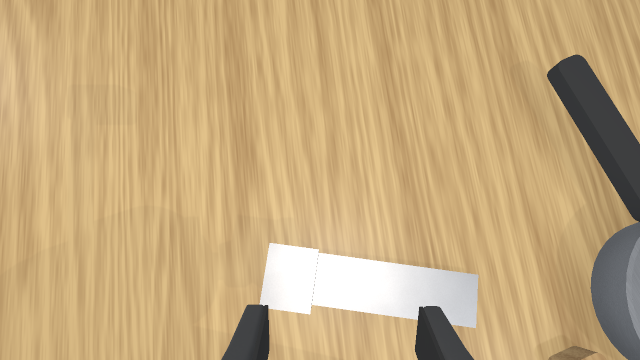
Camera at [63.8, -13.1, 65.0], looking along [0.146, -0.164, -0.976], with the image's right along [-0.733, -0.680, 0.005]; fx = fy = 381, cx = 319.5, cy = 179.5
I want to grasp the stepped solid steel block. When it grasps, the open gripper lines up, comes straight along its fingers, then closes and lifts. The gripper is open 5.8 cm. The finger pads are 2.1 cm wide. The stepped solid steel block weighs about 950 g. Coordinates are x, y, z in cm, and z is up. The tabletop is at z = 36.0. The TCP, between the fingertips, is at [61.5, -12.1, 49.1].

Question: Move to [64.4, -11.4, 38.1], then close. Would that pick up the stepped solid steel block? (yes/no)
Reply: yes

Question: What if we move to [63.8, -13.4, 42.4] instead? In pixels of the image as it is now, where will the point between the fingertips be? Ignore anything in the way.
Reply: [321, 261]

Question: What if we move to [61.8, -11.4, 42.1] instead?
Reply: [323, 312]
